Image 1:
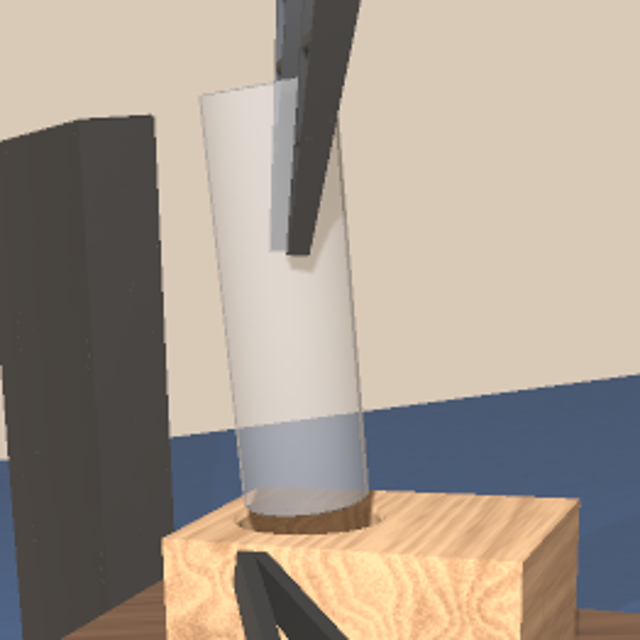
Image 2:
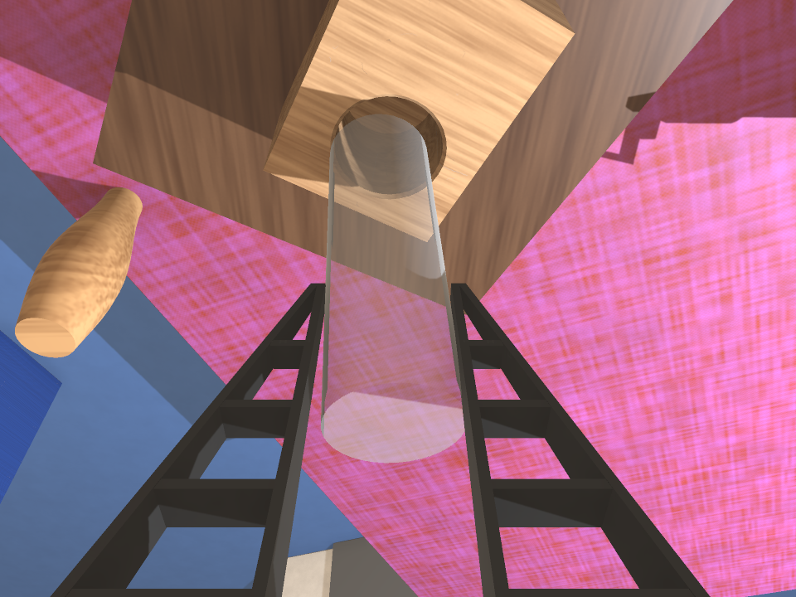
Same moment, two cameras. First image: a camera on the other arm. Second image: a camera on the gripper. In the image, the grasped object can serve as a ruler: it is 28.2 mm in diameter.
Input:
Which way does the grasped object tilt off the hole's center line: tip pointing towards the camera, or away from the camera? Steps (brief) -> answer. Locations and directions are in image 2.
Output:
Tip at [378, 155]
50 mm back along its center line: [385, 276]
If it were straight, that would be at [373, 264]
The difference has a component of 12.5 px away from the camera
At about 3.3 px/mm, that's 12.5 / 3.3 = 3.8 mm
Its tail end leans asin(3.8 / 50) = 4° that way, so its tip points towards the camera
Final answer: towards
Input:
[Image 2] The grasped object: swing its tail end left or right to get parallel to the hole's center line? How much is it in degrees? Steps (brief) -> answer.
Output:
Tip at [378, 155]
50 mm back along its center line: [385, 276]
If it were straight, that would be at [373, 264]
The difference has a component of 12.5 px right
At about 4.28 px/mm, that's 12.5 / 4.28 = 2.9 mm
Its tail end leans asin(2.9 / 50) = 3° that way, so its tip points left
Final answer: 3° left
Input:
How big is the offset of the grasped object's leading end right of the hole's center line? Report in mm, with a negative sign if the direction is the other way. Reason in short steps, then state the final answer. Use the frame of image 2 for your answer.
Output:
Tip at [378, 155], hole at [388, 150]
Gap along the axis ≈ 3.1 mm
Pushed straight in, it lands at [378, 150]
Its miss has a component of 9.7 px left
Scale that way ≈ 3.4 px/mm
Offset = 9.7 / 3.4 = 2.9 mm
Final answer: -2.9
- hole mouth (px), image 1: [308, 517]
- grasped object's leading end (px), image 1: [305, 501]
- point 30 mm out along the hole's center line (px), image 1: [306, 385]
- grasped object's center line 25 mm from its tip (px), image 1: [295, 394]
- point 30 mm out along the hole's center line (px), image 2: [387, 207]
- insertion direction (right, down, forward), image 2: [0.00, -0.67, 0.74]
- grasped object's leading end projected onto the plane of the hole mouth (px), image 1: [306, 514]
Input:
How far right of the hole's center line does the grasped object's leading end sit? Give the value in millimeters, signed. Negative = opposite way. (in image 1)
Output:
-0.6
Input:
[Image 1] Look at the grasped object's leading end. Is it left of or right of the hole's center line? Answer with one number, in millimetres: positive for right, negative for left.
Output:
-0.6
